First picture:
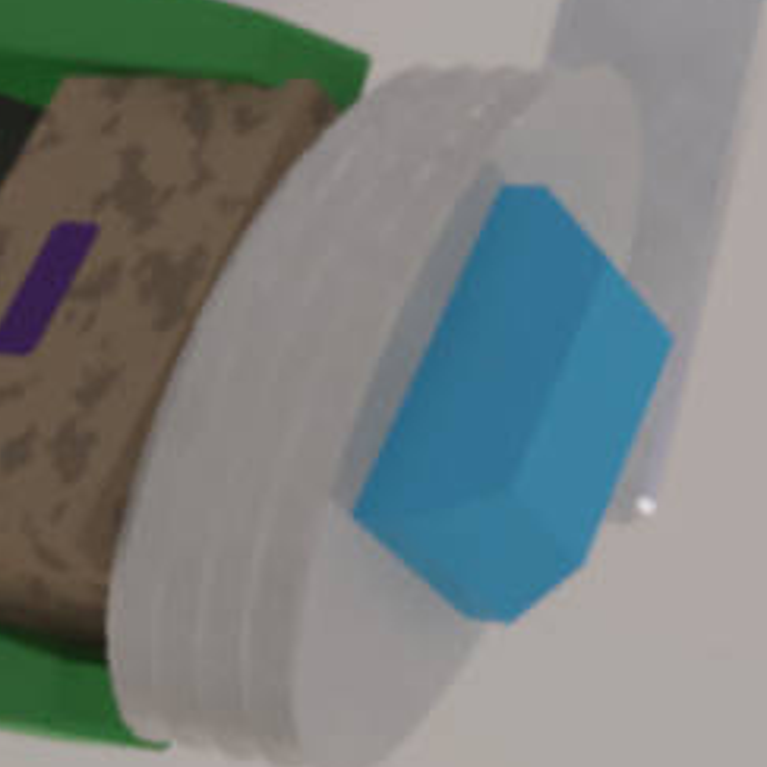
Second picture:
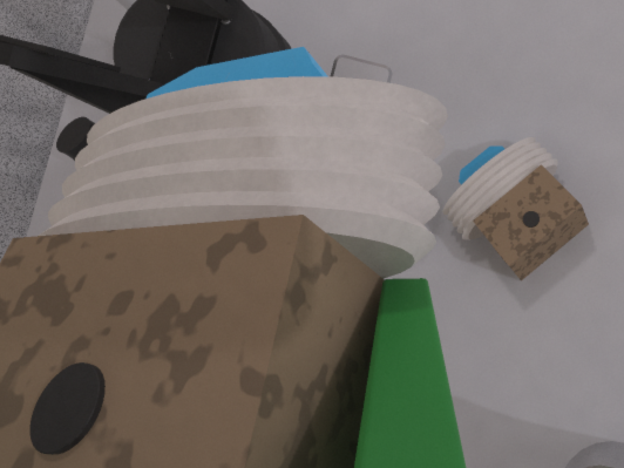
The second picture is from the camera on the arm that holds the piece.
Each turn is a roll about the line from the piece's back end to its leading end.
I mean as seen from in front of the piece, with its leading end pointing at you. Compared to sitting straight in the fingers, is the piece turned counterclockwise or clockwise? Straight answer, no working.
clockwise
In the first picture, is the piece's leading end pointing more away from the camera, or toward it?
toward
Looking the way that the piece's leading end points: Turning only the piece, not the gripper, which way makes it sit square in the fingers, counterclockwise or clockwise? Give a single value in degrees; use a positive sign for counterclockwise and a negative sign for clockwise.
-19
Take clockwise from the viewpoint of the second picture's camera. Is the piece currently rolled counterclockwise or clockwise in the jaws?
counterclockwise
